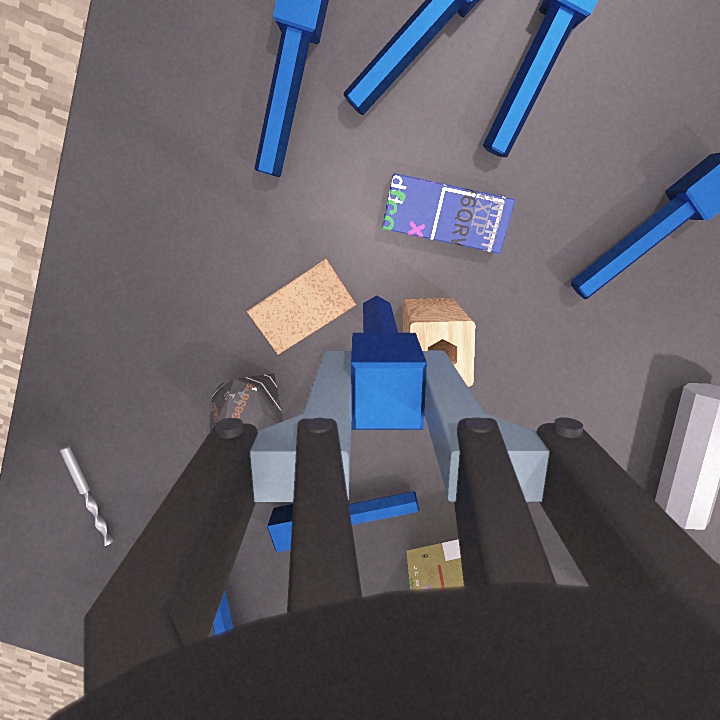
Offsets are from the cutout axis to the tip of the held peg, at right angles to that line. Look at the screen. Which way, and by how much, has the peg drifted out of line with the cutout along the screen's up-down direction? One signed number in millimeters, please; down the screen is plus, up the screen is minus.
-18.4 mm

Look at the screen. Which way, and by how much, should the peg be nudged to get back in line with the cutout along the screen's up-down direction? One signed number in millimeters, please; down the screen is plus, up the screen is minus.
+18.4 mm

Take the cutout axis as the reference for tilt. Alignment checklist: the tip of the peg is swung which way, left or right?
left

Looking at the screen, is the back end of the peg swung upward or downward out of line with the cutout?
downward

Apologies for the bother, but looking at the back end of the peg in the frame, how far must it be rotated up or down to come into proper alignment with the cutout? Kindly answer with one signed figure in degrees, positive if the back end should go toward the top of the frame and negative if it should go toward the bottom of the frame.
+3°

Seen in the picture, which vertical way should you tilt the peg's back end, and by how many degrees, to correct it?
Up, 3°

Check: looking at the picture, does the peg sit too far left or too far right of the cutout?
Too far left

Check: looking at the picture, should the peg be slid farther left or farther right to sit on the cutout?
Farther right
